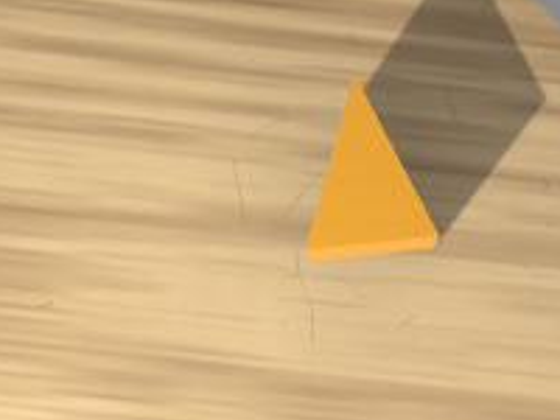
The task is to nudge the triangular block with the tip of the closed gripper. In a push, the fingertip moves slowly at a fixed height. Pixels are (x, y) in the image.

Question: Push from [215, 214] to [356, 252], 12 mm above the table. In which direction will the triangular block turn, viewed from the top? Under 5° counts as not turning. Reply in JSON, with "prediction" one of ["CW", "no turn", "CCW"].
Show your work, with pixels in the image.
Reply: In the image, it goes mostly right.
The center of mass is at [367, 194].
The push's line passes below the center of mass.
Pushing right, below the center of mass, turns it counterclockwise.
Answer: {"prediction": "CCW"}
